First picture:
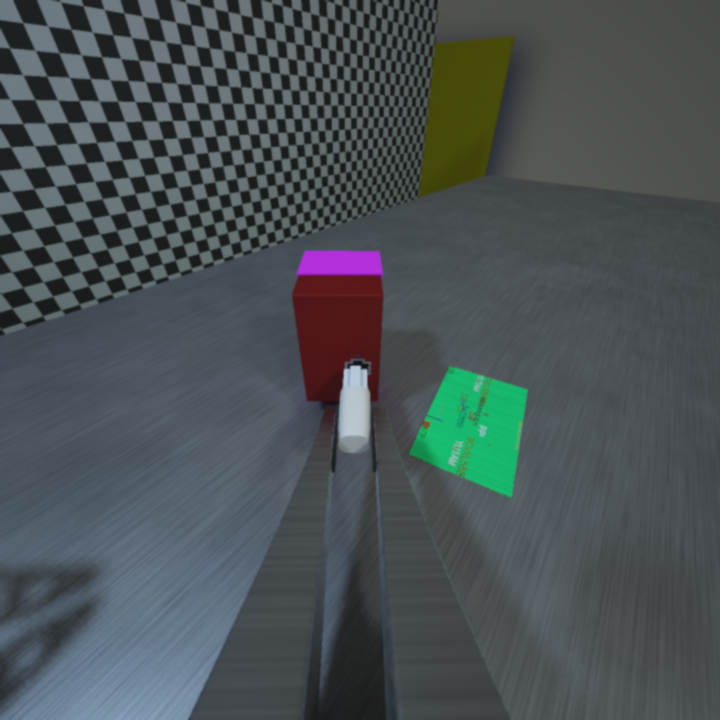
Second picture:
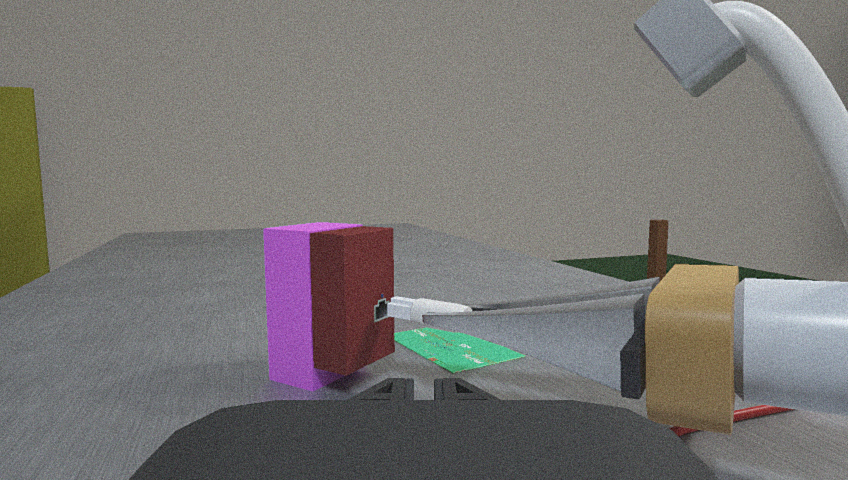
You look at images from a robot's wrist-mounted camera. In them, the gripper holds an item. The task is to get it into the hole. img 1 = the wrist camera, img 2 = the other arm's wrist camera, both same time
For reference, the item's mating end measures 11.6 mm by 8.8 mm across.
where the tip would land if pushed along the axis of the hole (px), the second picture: (380, 305)
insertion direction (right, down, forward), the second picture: [-0.85, -0.06, 0.52]
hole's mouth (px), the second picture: (382, 311)
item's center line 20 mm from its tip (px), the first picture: (355, 402)
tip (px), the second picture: (393, 307)
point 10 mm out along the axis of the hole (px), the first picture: (357, 380)
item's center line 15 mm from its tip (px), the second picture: (417, 311)
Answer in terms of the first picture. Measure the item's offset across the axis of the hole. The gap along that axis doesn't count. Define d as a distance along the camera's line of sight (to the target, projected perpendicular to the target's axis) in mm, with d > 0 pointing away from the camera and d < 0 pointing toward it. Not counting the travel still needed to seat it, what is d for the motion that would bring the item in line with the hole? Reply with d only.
3.4
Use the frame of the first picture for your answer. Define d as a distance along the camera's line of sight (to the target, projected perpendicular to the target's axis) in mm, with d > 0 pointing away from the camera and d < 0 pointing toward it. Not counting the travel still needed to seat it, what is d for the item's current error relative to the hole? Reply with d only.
-3.4
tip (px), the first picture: (355, 373)
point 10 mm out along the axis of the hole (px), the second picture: (397, 313)
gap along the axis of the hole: 8.3 mm
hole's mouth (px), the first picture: (357, 368)
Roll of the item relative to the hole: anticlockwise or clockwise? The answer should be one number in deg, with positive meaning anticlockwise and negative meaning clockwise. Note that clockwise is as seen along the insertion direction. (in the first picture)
0
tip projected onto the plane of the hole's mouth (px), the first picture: (355, 363)
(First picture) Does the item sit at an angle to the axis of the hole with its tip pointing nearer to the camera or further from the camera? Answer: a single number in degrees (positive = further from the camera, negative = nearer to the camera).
-1
